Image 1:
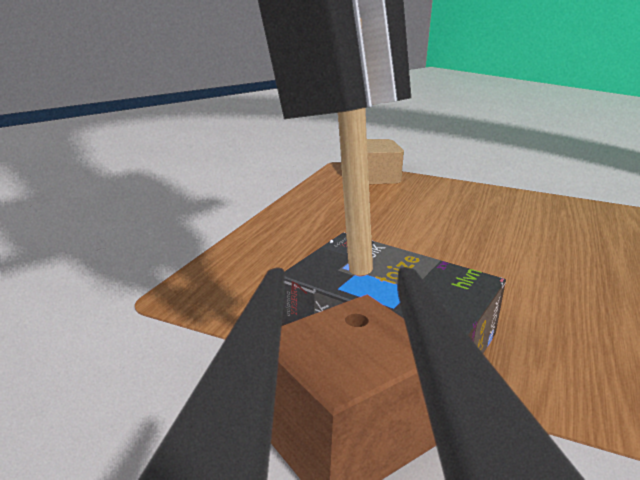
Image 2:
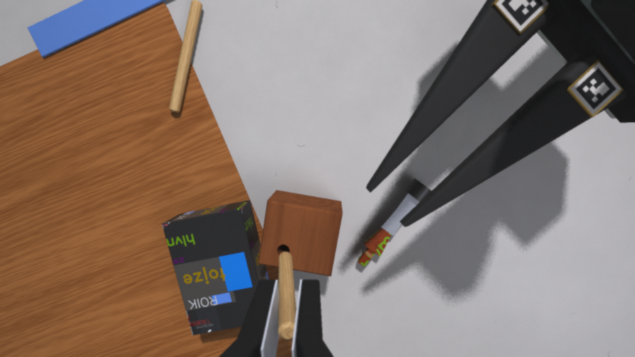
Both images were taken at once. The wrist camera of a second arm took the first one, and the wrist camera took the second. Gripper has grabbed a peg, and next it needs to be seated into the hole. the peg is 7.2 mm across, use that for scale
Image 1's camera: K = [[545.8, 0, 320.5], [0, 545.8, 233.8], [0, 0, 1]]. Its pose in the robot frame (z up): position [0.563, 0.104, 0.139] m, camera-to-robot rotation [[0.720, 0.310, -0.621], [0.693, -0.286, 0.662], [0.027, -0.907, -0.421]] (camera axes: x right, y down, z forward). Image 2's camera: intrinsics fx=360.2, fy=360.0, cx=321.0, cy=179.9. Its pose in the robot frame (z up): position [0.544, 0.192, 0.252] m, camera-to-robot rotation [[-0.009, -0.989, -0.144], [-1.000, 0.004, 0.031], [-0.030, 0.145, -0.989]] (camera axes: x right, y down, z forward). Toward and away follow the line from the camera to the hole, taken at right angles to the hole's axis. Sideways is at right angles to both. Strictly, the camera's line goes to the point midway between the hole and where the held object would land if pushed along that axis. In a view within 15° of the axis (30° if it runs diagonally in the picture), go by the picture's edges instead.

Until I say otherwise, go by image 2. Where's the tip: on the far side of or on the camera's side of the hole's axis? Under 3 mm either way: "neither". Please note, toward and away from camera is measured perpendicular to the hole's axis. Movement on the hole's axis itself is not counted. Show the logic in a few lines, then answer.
Image 2: tip at [285, 257], hole at [283, 250]
Image 1: tip at [361, 272], hole at [356, 320]
Let g be the gap along the axis, d the offset away from image 2's camera, and s the offset to the right in image 2
s ≈ 2.4 mm
In image 2 it looks 3.0 mm out along the axis: 0.35 g + 0.93 d - 0.01 s = 3.0
In image 1 it looks 14.6 mm out along the axis: 0.83 g + 0.48 d - 0.28 s = 14.6
Solving: g = 21.1 mm, d = -4.7 mm
=> Camera's side
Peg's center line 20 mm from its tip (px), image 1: [357, 214]
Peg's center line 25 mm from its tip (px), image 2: [286, 275]
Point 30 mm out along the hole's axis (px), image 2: [275, 269]
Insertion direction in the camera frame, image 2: [0.03, -0.14, 0.99]
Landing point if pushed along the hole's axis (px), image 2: [289, 245]
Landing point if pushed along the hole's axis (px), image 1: [357, 329]
